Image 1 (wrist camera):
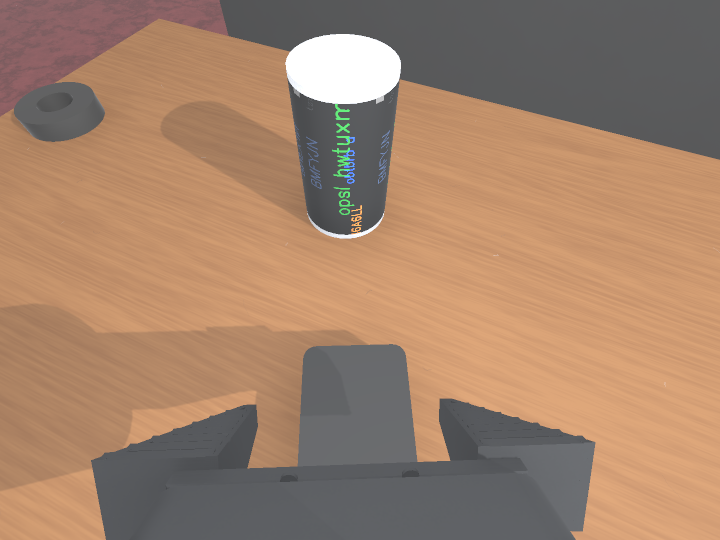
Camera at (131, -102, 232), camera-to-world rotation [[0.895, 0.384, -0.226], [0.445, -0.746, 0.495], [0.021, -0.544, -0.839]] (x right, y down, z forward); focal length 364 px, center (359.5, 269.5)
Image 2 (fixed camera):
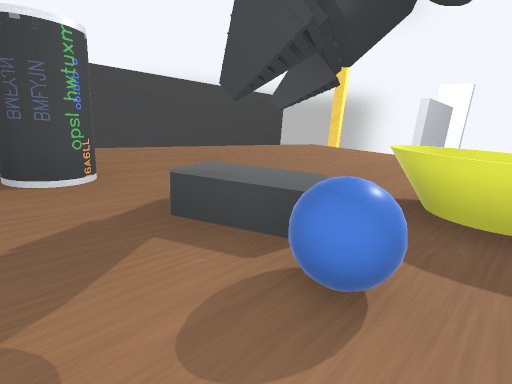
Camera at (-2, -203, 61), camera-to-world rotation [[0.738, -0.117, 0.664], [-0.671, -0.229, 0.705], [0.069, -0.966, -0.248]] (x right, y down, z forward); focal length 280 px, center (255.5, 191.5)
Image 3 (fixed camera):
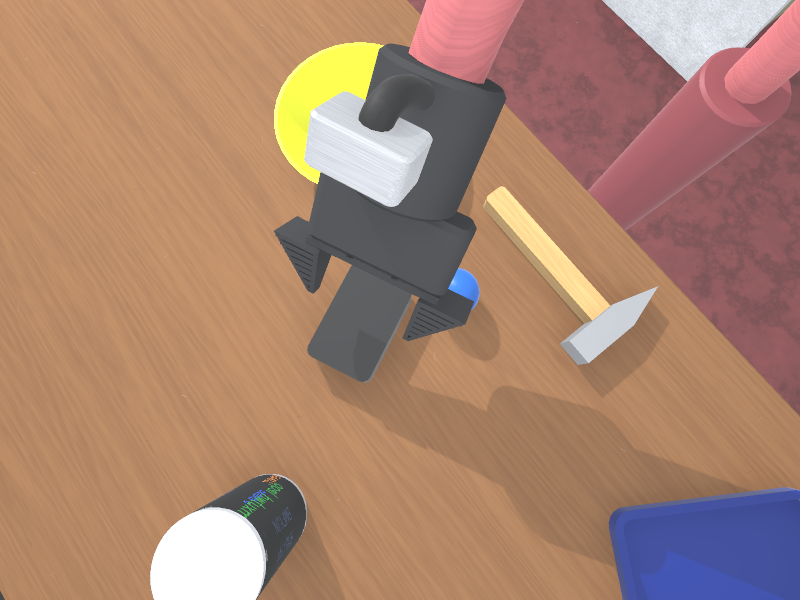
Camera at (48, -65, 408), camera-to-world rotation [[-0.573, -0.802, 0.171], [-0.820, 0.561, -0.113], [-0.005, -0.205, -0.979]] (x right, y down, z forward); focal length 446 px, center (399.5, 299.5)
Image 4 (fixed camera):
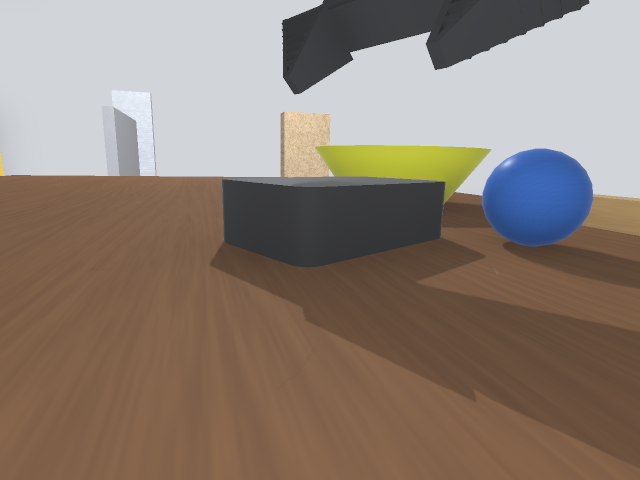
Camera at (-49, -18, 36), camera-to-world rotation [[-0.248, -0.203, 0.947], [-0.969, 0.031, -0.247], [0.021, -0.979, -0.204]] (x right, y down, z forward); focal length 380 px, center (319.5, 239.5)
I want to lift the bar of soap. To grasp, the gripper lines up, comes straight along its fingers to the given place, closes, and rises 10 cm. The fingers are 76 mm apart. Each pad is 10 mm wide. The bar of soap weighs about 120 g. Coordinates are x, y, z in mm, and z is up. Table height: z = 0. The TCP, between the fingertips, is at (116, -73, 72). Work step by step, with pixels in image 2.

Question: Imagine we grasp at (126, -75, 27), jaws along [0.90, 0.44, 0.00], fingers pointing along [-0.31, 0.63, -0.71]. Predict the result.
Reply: Open fingertips: (241, 184) and (281, 166)
Their height above the table: 27 mm
Way in: clear.
The fingers overlap it by 5 mm from their tips.
Width at the pads: 60 mm
Once gripped, the pads press on it about 5° from head-on.
Weight: about 120 g
Center of mass: (251, 193)
The pads can hold that.
Answer: It's held firmly, and lifts cleanly.
